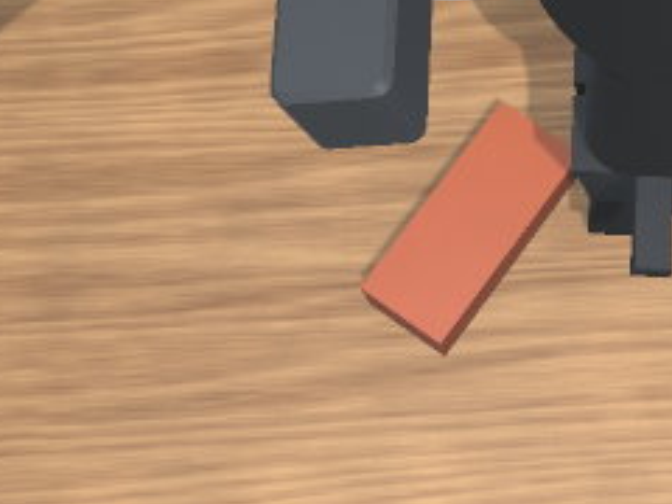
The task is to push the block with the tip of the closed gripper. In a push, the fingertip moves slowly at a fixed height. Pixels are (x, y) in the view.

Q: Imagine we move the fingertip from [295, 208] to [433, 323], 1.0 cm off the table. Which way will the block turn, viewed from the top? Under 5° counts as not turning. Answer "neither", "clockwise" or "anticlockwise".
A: anticlockwise
